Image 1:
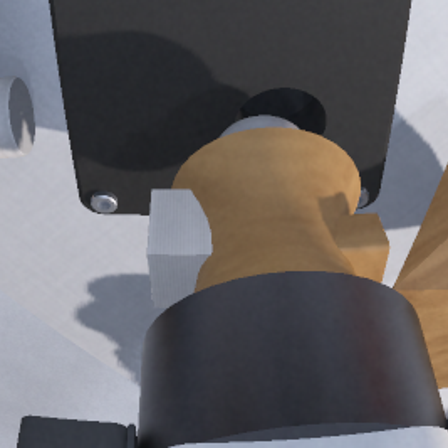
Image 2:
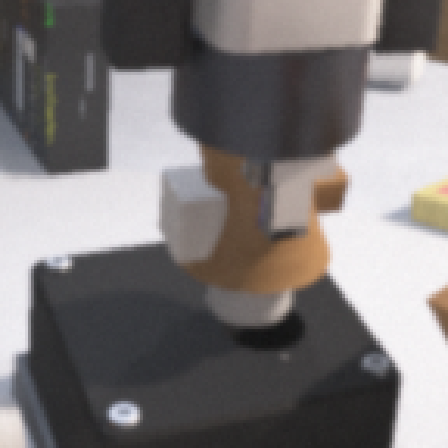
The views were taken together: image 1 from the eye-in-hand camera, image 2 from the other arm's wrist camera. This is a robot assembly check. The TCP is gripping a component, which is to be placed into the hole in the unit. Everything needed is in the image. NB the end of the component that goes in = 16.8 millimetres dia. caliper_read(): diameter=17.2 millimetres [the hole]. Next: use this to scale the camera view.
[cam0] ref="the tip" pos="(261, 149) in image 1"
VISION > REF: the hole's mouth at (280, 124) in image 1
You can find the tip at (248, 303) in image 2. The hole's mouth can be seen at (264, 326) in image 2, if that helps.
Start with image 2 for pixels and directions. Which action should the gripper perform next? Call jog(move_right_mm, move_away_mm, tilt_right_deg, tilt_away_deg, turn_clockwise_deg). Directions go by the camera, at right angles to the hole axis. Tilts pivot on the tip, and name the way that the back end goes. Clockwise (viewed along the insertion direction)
jog(3.6, 2.0, 0, 0, 0)
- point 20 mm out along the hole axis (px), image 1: (292, 201)
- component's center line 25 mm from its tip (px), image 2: (259, 194)
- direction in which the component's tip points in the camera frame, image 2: [-0.13, 0.94, 0.32]
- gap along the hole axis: 6.5 mm
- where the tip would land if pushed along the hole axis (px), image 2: (246, 331)
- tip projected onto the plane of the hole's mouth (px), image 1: (258, 126)
